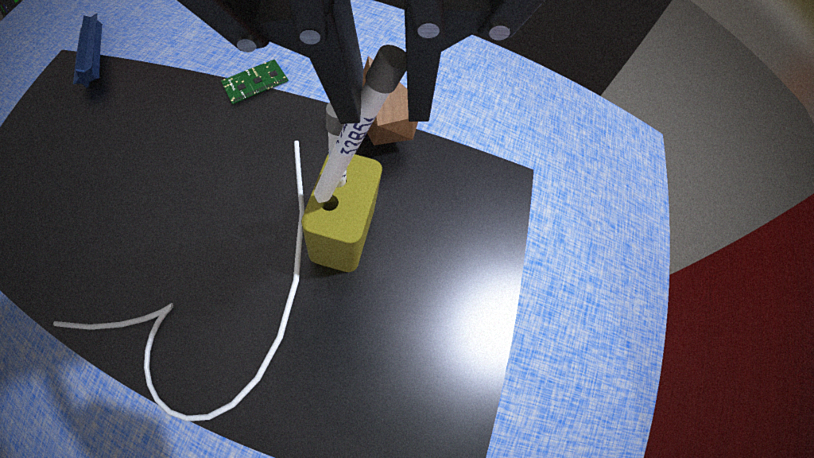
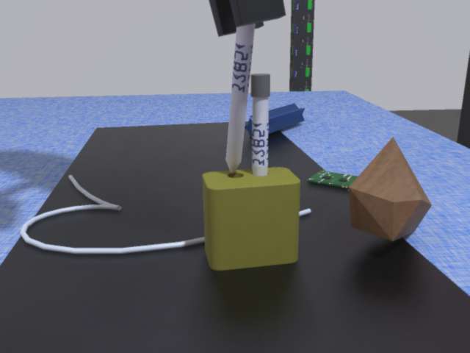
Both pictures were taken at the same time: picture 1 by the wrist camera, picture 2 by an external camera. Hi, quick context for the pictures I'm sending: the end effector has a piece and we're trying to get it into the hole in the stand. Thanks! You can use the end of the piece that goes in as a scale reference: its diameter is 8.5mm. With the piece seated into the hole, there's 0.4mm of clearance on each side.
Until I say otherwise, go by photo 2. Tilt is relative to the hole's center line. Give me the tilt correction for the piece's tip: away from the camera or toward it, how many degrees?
Toward the camera, 14°
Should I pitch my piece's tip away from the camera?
No.
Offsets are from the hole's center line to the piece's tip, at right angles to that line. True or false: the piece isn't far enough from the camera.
False
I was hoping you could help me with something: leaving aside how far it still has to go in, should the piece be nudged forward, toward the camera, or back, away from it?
forward
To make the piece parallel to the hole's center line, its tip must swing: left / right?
right
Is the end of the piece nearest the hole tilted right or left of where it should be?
left
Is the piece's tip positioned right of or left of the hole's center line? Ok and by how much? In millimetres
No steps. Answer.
left, 1.6 mm
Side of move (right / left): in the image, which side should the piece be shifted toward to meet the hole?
Right
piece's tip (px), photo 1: (319,200)
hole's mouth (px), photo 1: (329,202)
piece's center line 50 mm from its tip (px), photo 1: (347,144)
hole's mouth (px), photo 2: (235,175)
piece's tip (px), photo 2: (232,172)
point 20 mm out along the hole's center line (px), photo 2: (234,139)
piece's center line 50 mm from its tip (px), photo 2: (240,87)
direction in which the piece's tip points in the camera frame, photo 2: [-0.07, 0.84, 0.53]
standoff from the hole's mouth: 0.4 mm
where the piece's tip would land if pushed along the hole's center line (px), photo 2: (232,172)
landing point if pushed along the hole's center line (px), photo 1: (319,201)
